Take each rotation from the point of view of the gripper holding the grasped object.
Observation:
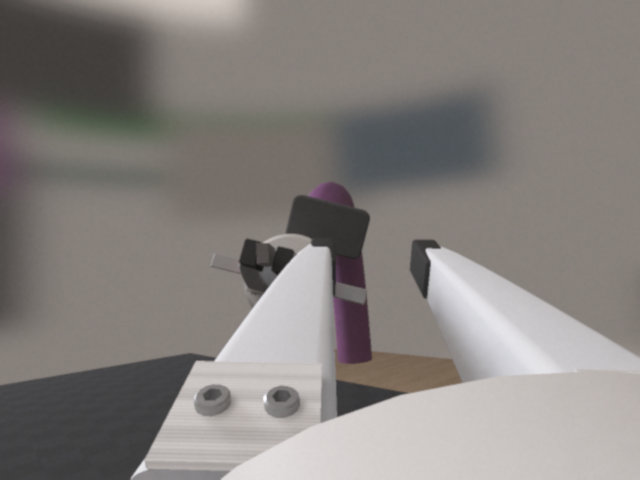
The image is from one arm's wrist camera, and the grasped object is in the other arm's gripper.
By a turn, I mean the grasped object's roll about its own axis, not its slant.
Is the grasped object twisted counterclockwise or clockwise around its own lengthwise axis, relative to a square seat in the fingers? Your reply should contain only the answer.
clockwise
